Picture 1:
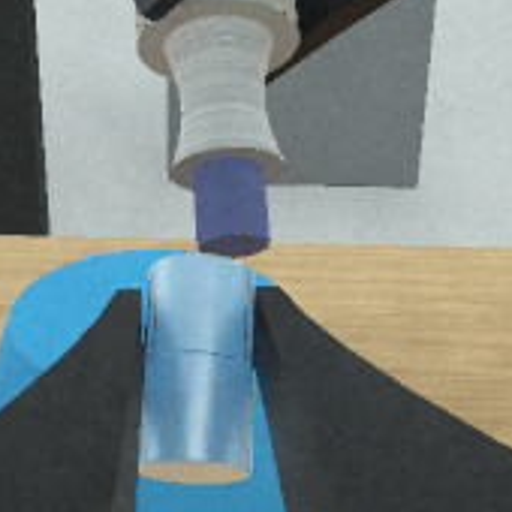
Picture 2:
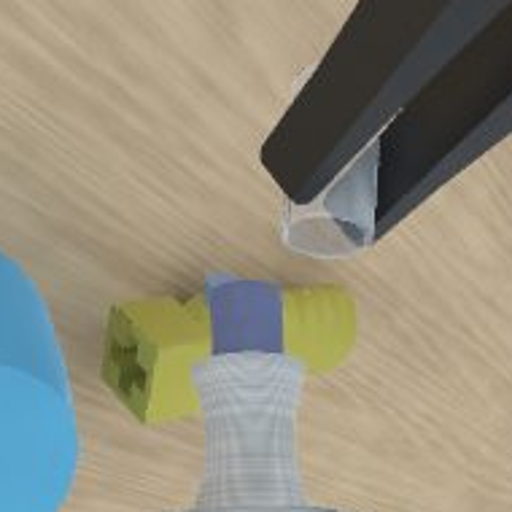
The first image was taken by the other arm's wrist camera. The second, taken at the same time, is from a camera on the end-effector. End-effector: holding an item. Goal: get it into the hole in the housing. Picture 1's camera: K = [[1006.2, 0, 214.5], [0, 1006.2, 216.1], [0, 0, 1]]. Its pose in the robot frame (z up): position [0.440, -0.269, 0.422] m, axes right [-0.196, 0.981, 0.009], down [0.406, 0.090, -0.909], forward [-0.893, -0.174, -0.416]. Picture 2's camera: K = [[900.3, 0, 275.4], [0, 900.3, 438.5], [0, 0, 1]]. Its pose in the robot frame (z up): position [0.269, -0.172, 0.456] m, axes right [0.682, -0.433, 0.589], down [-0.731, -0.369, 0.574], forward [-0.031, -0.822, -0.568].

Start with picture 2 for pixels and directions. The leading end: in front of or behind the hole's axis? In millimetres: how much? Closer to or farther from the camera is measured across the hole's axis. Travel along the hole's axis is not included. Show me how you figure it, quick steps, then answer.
Picture 2: leading end at [246, 292], hole at [325, 237]
Picture 1: leading end at [233, 247], hole at [203, 274]
Let g be the gap along the axis, d the offset away from picture 2's camera, and s the offset to the right in picture 2
s ≈ -13.8 mm
In picture 2 it looks 11.1 mm out along the axis: 0.89 g + 0.46 d + 0.02 s = 11.1
In picture 1 it looks 5.2 mm across the axis (right is positive): -0.8 d - 0.6 s = 5.2
Solving: g = 10.8 mm, d = 3.8 mm
=> Behind, 3.8 mm
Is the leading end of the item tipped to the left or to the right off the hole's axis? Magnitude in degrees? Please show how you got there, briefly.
Leading end at [246, 292]
30 mm back along its center line: [250, 451]
If it were straight, that would be at [230, 448]
The difference has a component of 19.8 px to the right
At about 5.61 px/mm, that's 19.8 / 5.61 = 3.5 mm
Its back end leans asin(3.5 / 30) = 7° that way, so its leading end points to the left
=> Left, 7°
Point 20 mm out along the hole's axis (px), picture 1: [209, 165]
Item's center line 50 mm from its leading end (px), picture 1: [215, 9]
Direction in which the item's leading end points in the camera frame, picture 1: [0.07, 0.93, -0.36]
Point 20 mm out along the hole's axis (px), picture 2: [317, 338]
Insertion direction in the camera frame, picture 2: [0.09, -0.96, 0.25]
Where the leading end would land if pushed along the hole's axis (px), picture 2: [251, 239]
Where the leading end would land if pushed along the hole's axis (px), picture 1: [231, 303]
